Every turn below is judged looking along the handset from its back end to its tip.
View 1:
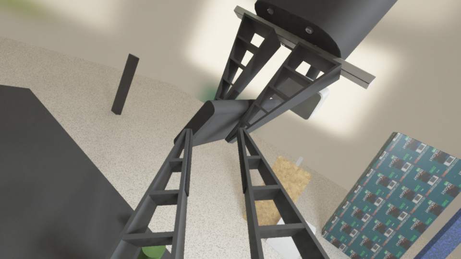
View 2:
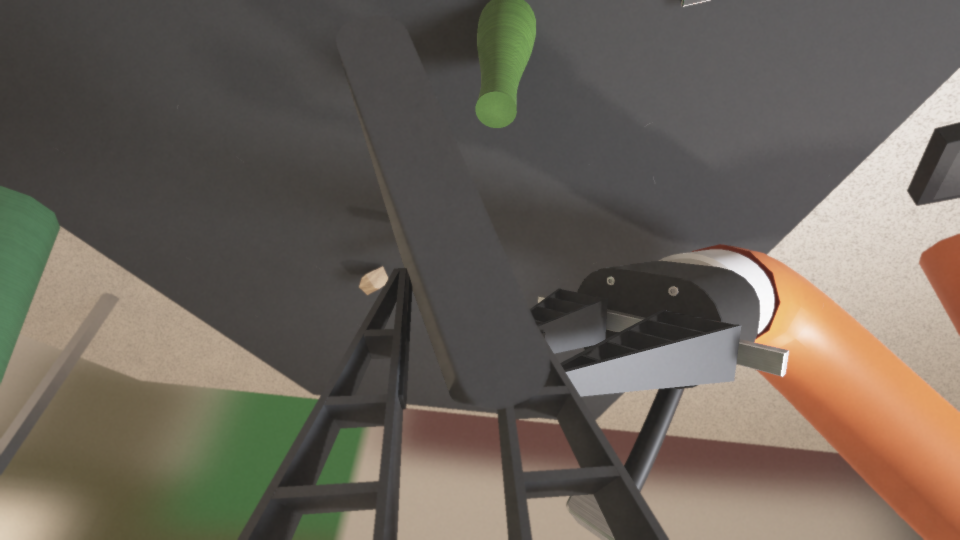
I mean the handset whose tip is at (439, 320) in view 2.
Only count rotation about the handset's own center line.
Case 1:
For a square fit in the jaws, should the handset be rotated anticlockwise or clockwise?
Clockwise
